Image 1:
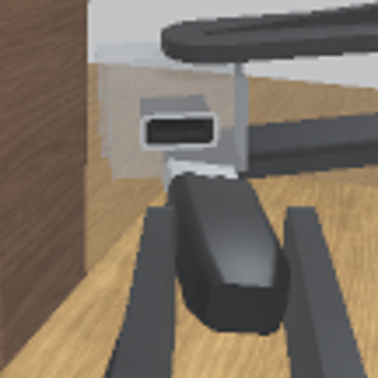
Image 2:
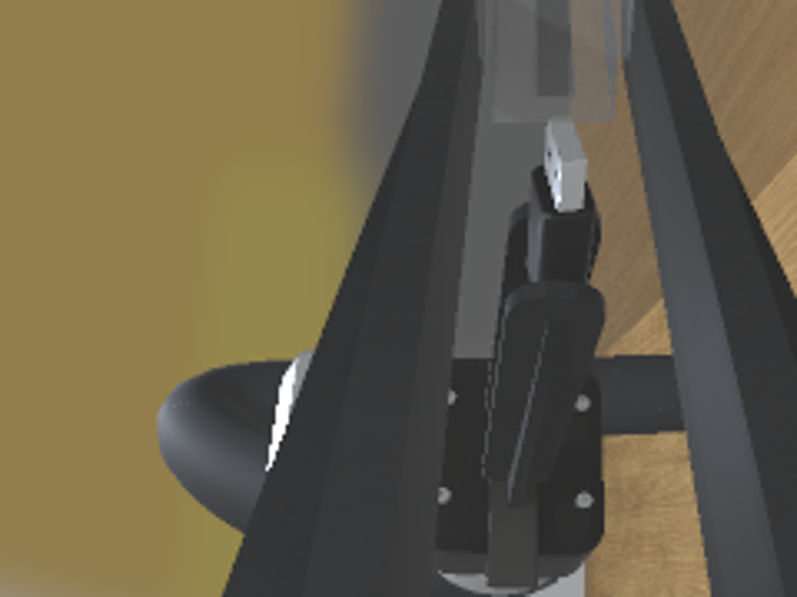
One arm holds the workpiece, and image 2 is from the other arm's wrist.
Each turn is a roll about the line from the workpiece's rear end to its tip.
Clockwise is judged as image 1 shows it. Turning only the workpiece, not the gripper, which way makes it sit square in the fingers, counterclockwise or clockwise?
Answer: Counterclockwise
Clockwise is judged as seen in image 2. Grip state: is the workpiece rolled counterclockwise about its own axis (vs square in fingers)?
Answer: Yes
